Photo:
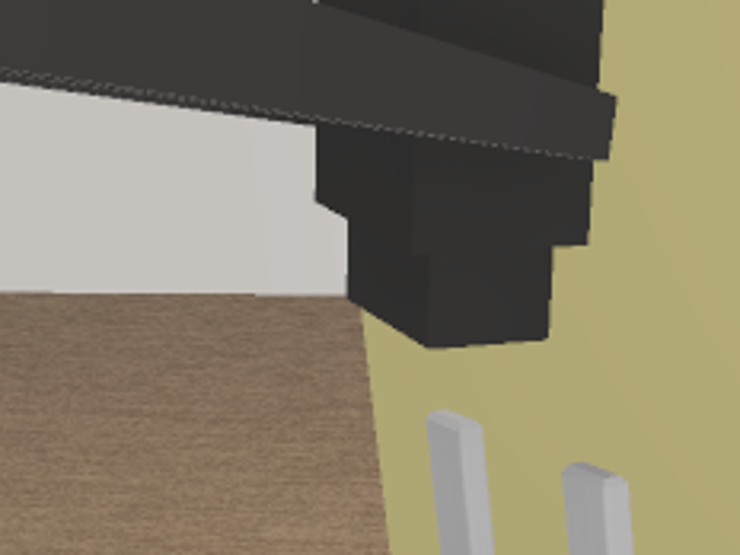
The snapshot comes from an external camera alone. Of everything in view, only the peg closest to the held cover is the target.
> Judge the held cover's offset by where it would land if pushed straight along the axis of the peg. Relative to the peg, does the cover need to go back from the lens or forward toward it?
Back from the lens, 8.4 mm.
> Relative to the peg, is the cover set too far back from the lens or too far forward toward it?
Too far forward toward the lens, 8.4 mm.
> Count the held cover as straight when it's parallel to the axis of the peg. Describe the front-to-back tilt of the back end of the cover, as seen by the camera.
Leaning toward the camera
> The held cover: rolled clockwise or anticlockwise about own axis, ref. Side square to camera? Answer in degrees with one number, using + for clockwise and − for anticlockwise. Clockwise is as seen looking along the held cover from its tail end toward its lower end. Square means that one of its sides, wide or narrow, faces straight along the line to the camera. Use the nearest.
-27
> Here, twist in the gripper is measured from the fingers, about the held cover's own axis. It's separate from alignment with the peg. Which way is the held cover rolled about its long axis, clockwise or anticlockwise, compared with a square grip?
Clockwise
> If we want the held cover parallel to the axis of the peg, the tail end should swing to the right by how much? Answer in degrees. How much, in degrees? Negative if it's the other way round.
-8
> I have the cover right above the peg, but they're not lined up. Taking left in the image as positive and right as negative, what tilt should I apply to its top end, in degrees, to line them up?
8°
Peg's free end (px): [452, 415]
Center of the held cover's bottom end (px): [446, 319]
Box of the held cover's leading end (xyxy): [343, 290, 552, 351]
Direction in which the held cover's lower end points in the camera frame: [-0.10, 0.91, 0.41]
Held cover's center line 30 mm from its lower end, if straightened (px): [414, 16]
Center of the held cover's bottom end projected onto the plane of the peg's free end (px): [458, 433]
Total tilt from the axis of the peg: 9 degrees
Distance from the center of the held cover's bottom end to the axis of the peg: 8.4 mm
